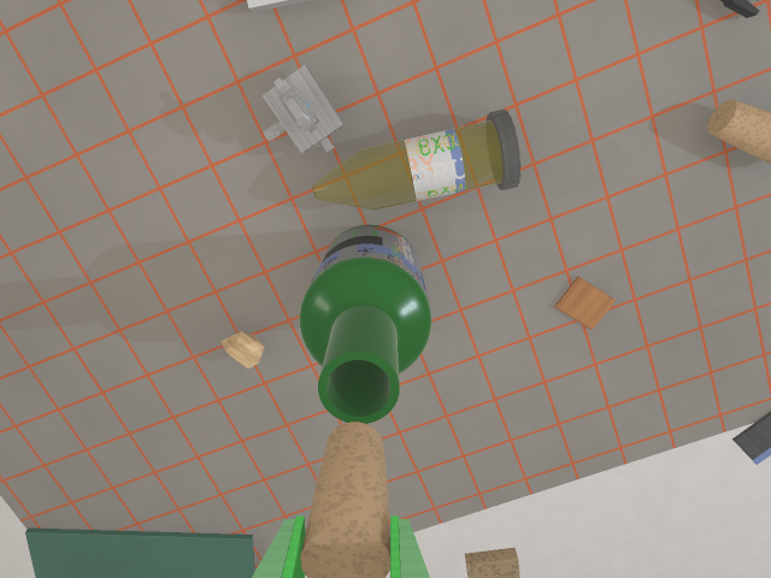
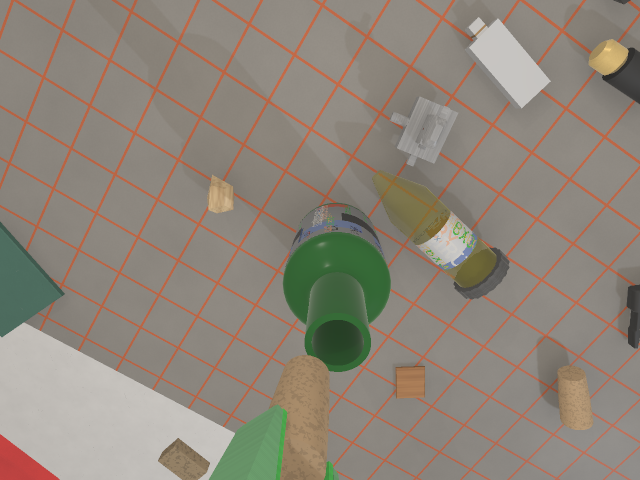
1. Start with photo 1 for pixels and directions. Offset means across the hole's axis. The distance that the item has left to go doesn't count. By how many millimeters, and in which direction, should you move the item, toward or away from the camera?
13.2 mm toward the camera

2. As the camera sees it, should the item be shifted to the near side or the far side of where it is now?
the near side

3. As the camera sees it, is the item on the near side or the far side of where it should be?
the far side

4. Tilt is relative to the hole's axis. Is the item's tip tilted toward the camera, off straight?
Yes.
